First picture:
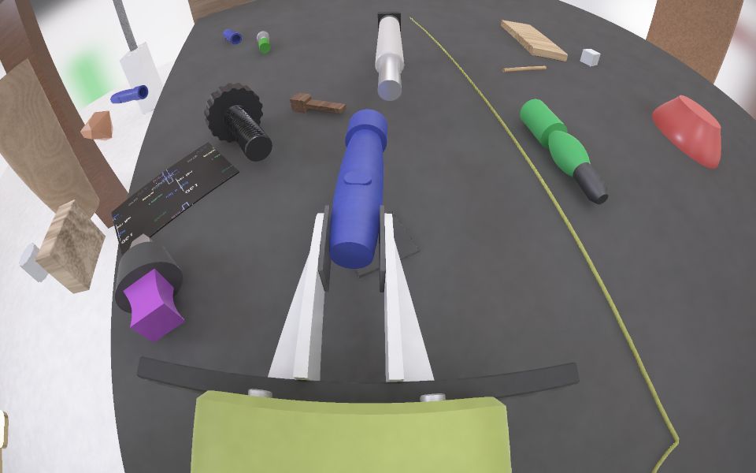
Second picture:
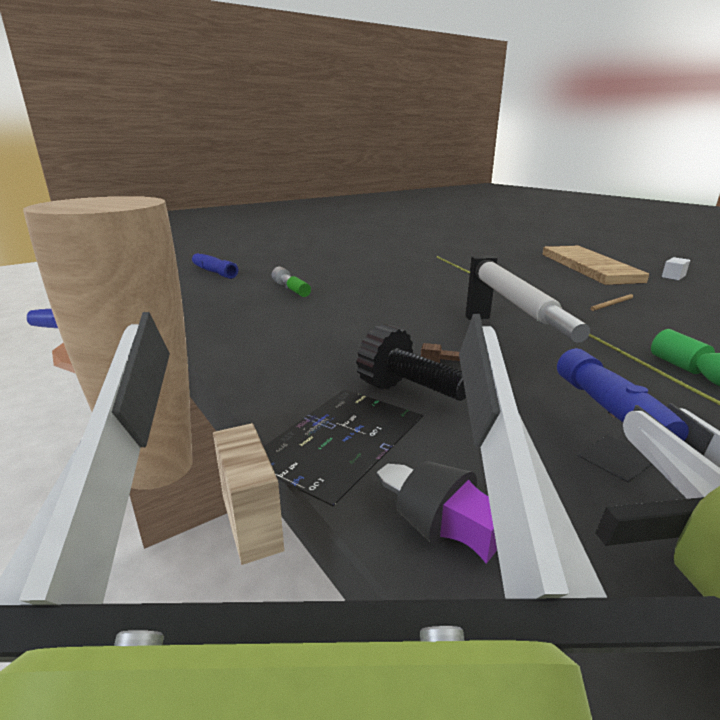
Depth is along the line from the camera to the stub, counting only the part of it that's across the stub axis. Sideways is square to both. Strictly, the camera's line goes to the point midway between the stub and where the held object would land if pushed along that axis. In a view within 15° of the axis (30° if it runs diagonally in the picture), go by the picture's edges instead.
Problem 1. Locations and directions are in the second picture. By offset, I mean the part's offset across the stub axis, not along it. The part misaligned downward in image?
Yes

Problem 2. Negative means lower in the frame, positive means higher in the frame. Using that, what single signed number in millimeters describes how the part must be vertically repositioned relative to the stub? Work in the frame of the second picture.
+15.5 mm

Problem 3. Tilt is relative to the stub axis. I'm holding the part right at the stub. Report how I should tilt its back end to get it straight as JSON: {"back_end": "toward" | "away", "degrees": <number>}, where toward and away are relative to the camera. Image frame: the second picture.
{"back_end": "away", "degrees": 2.4}

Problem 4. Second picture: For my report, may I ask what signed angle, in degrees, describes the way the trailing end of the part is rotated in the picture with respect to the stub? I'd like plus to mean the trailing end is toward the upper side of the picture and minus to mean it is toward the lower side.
+2.0°

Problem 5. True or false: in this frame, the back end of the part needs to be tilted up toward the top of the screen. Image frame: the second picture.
False

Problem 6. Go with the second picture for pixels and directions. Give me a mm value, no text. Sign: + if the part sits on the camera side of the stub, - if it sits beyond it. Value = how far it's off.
1.4
